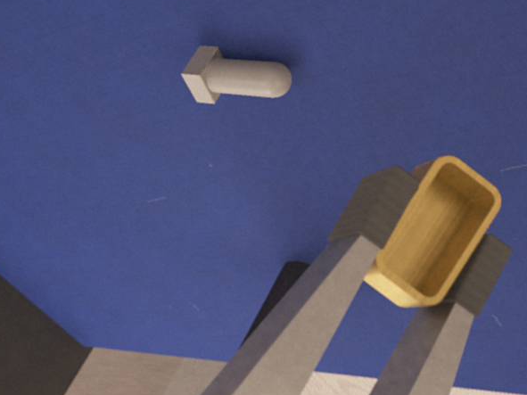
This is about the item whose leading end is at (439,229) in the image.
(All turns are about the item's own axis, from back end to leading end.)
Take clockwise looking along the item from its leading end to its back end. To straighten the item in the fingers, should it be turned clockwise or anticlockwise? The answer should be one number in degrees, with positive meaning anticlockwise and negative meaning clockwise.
3
